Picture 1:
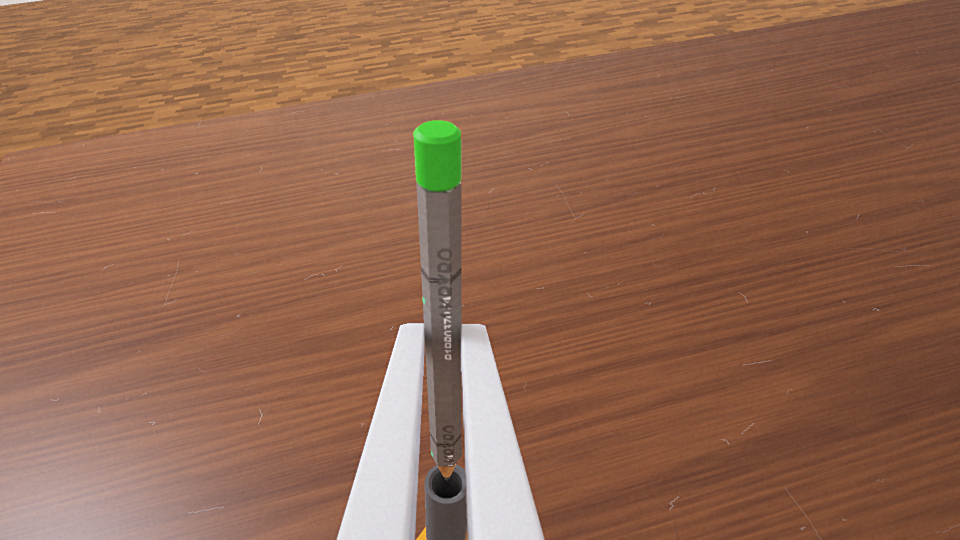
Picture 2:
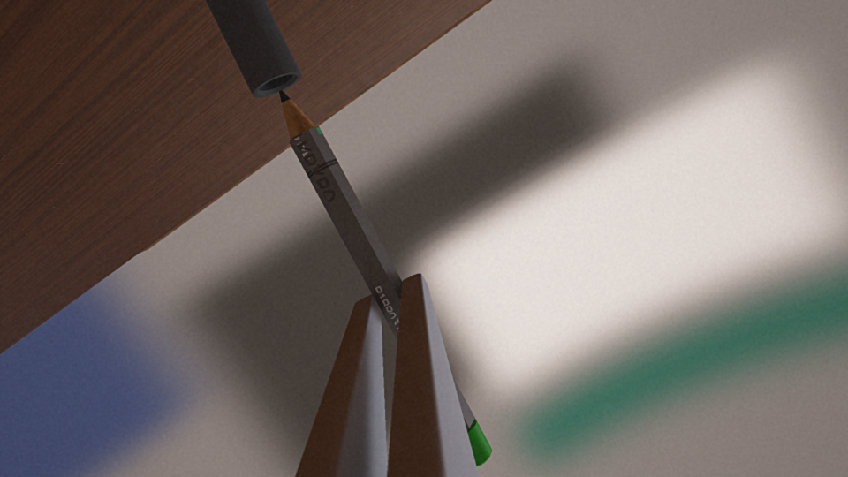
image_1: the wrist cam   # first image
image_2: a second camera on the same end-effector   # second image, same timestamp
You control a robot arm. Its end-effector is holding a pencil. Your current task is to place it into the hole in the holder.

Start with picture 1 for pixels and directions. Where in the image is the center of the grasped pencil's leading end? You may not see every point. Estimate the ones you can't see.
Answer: x=447, y=479
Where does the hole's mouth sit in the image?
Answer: x=447, y=482
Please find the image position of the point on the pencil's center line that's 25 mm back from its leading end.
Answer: x=445, y=435
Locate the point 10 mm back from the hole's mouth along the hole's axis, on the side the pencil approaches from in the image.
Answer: x=447, y=467
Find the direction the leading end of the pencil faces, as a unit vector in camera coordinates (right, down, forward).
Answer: [-0.02, 0.78, 0.63]
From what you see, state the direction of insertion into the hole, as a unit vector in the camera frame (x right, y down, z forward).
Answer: [-0.04, 0.74, 0.67]
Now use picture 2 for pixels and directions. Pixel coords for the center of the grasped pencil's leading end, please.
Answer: x=280, y=90
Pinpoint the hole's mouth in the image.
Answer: x=277, y=85
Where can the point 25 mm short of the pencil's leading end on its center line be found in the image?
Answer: x=321, y=165
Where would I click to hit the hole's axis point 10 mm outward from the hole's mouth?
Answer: x=292, y=115
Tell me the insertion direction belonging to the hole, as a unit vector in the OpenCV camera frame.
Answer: [-0.43, -0.90, -0.07]
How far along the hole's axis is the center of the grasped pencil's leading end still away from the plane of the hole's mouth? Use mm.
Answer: 2 mm
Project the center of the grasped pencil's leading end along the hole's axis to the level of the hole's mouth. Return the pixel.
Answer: x=277, y=85
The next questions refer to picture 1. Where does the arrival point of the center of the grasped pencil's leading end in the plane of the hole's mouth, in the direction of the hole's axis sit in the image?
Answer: x=446, y=482
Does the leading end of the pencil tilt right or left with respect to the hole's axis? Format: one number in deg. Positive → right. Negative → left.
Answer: +2
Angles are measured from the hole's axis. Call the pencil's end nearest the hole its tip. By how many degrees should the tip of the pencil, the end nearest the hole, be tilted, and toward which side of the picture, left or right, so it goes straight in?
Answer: 2° to the left
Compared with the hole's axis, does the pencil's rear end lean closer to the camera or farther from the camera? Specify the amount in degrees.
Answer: 3 deg farther
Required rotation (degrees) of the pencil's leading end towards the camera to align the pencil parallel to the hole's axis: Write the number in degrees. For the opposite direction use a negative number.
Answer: -3
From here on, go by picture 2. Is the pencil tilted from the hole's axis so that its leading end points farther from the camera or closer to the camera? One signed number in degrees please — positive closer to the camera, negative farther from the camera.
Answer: +3
